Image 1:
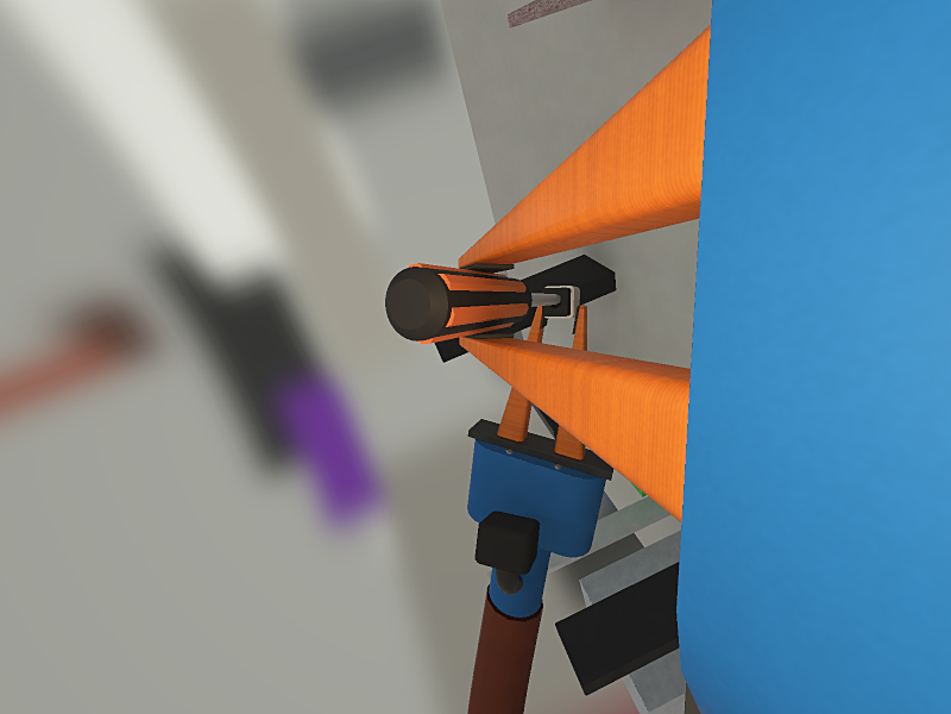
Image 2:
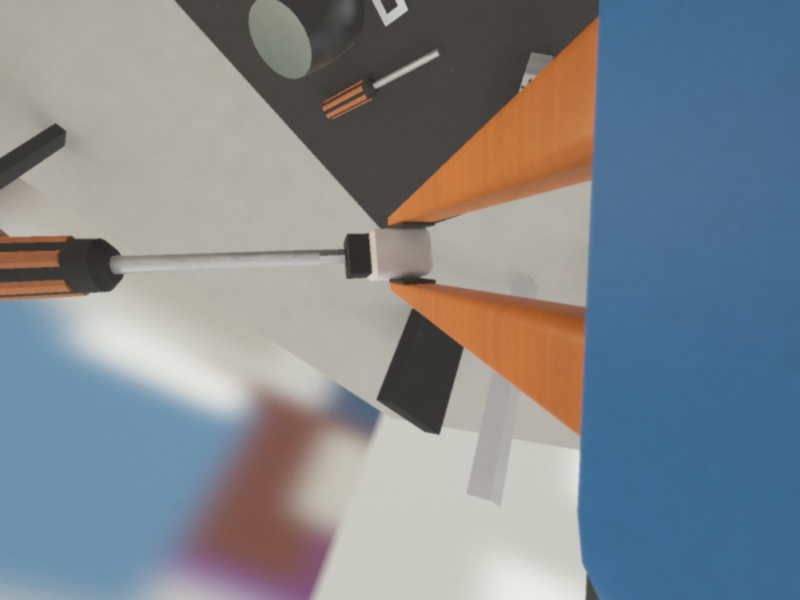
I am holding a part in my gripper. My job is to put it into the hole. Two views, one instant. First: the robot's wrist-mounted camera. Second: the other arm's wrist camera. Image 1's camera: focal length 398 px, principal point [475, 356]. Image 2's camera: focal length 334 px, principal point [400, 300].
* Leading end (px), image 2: [345, 256]
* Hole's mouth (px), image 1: [554, 302]
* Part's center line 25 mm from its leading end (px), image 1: [545, 299]
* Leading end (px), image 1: [555, 299]
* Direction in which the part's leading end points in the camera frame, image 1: [0.41, -0.14, 0.90]
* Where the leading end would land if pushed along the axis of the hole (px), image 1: [555, 299]
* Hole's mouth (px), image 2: [346, 257]
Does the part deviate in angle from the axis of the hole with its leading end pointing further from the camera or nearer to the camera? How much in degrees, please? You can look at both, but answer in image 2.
Further, 1°
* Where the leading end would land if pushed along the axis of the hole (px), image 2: [345, 256]
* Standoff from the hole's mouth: 0.2 mm
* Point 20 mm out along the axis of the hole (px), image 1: [546, 302]
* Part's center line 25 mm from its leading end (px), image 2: [278, 258]
